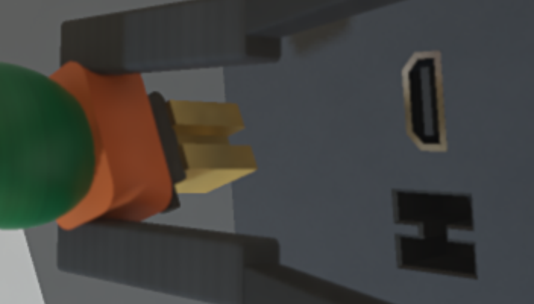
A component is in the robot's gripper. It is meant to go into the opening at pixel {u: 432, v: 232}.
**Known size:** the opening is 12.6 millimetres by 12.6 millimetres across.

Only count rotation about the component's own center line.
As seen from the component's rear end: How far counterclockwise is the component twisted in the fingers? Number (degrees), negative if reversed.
22
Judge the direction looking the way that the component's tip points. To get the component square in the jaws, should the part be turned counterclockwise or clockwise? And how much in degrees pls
22 degrees clockwise
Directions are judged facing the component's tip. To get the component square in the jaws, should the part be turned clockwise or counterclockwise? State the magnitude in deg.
22 degrees counterclockwise
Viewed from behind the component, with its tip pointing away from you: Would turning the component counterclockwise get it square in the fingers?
no
